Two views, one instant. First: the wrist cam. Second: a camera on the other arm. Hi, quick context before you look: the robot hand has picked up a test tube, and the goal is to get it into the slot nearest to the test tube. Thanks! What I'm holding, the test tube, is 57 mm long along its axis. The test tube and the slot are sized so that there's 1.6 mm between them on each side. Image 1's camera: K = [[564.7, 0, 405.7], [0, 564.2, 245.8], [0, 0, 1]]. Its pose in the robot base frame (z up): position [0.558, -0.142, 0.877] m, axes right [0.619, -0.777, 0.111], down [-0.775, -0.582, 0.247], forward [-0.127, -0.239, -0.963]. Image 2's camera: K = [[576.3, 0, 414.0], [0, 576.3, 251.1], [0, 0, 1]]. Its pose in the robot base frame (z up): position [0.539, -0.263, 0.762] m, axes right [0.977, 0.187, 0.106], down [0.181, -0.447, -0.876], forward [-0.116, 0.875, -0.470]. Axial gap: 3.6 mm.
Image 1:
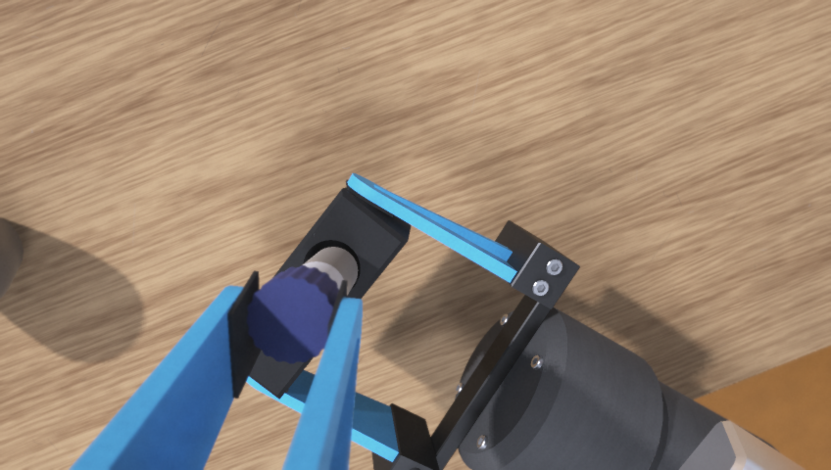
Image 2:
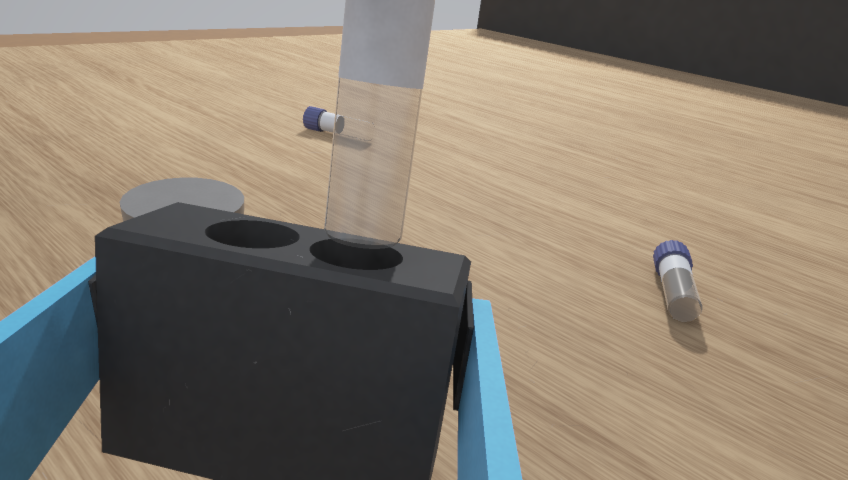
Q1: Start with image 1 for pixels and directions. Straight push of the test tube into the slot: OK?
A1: Not yet. Move the test tube 1 mm to the left. Then guide it straight in.
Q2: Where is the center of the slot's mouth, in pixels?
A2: x=331, y=268
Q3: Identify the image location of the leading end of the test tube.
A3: x=334, y=270
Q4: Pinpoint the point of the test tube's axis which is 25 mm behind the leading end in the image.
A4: x=319, y=287
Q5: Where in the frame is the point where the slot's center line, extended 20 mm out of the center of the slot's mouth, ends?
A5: x=319, y=281
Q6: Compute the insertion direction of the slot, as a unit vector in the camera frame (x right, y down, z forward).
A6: [0.03, -0.14, 0.99]
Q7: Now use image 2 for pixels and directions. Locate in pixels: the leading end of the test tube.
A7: x=362, y=237
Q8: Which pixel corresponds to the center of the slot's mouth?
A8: x=356, y=253
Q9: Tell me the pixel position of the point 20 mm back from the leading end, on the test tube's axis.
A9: x=375, y=128
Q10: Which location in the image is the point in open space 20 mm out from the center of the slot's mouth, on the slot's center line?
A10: x=368, y=147
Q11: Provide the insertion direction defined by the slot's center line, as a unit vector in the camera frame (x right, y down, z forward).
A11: [-0.14, 0.94, 0.31]
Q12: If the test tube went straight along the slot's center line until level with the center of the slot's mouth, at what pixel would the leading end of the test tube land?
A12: x=360, y=255
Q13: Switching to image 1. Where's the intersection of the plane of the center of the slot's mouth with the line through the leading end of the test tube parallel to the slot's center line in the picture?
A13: x=336, y=268
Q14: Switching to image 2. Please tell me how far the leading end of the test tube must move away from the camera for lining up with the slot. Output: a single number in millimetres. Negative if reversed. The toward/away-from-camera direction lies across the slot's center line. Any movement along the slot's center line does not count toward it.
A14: 1
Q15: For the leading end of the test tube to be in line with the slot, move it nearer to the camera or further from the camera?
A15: further
